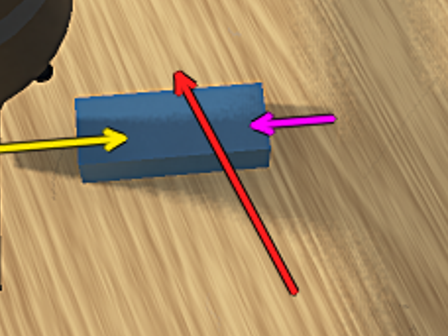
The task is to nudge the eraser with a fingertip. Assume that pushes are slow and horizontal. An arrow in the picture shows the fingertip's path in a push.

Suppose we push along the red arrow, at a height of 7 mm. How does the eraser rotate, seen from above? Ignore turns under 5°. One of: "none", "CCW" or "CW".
CCW
